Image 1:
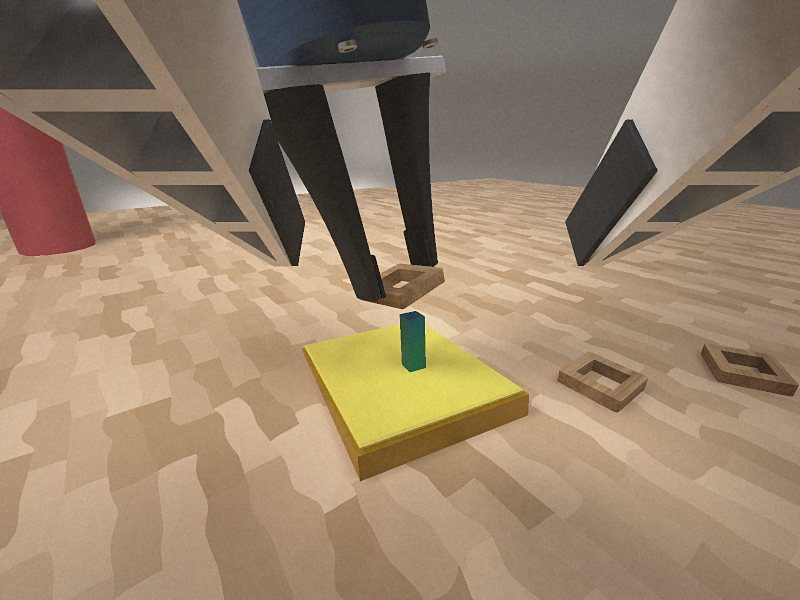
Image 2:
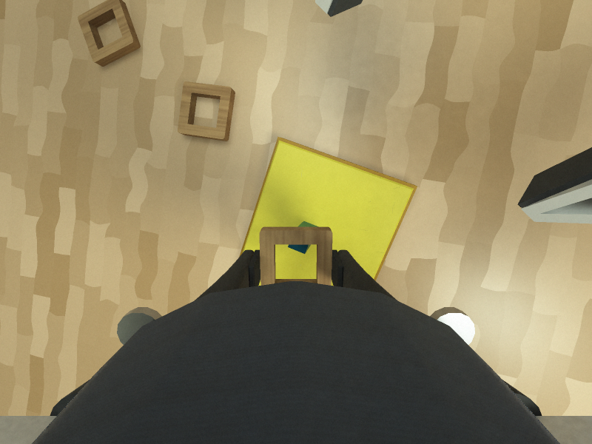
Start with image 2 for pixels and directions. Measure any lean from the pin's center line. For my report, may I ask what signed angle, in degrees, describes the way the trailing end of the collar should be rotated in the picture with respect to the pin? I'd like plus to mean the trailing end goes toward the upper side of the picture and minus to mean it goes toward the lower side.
+3°
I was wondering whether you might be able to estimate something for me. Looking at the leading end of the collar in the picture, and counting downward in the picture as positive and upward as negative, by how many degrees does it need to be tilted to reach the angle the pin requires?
+3°
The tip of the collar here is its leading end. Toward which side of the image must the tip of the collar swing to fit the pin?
Right
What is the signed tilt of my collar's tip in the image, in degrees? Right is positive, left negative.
-11°
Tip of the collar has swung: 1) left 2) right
1
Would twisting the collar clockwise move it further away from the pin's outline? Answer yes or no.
No
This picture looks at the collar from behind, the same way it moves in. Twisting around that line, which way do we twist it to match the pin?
Clockwise.
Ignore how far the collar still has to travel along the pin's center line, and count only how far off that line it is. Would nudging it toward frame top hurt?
No
